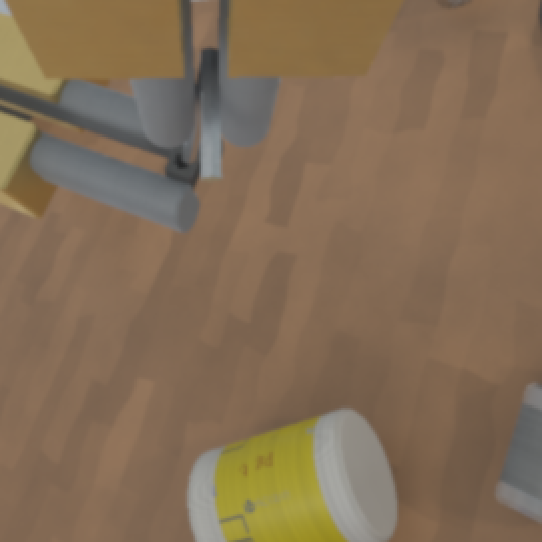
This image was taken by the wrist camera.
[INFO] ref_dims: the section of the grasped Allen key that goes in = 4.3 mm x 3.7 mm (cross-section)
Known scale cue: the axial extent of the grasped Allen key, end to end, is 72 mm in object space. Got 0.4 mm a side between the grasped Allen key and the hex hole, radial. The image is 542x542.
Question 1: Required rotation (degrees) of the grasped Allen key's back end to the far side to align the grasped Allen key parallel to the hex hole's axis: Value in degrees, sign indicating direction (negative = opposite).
+1.0
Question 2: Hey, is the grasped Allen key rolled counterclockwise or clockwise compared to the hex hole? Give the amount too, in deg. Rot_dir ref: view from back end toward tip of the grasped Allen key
Unclear from this view: somewhere between 12.0° counterclockwise and 45.0° counterclockwise. I'd look again from closer, or from another side.
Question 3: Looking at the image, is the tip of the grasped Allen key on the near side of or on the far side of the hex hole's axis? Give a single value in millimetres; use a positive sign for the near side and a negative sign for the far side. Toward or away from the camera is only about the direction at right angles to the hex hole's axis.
0.0
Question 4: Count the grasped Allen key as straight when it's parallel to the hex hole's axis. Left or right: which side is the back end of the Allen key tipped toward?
Right
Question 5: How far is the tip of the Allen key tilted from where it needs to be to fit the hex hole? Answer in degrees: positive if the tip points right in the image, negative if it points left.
-4.9°
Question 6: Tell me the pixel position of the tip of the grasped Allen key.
(188, 157)
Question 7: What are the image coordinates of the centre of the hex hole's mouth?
(181, 160)
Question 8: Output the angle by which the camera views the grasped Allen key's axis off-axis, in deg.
16.5°
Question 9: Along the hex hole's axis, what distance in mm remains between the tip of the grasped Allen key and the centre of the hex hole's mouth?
2.5 mm
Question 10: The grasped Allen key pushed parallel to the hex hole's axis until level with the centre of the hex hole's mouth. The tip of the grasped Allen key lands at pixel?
(188, 159)
